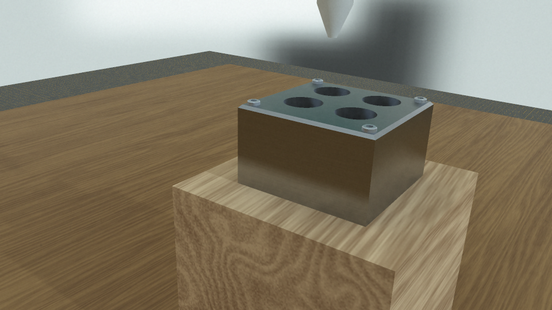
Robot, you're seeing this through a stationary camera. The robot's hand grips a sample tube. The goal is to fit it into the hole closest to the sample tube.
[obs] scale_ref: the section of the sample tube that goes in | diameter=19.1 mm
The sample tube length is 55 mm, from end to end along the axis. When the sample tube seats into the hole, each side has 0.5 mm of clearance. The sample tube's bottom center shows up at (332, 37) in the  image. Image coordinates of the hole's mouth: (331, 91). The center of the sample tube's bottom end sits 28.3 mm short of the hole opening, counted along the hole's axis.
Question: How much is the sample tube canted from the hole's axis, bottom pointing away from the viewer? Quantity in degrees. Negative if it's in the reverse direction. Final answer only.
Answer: -1
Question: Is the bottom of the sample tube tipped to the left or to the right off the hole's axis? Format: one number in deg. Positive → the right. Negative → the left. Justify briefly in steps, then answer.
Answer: Bottom at (332, 37)
10 mm back along its center line: (333, 18)
If it were straight, that would be at (333, 18)
The difference has a component of 0.1 px to the right
At about 1.91 px/mm, that's 0.1 / 1.91 = 0.1 mm
Its tail end leans asin(0.1 / 10) = 1° that way, so its bottom points to the left
So: -1
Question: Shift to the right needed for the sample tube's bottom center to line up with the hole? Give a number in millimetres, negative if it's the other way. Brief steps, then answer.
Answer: Bottom at (332, 37), hole at (331, 91)
Gap along the axis ≈ 28.3 mm
Pushed straight in, it lands at (328, 89)
Its miss has a component of 3.3 px to the left
Scale that way ≈ 1.83 px/mm
Offset = 3.3 / 1.83 = 1.8 mm
So: 1.8
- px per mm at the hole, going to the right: 1.8
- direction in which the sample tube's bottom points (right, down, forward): [-0.04, 0.93, 0.36]
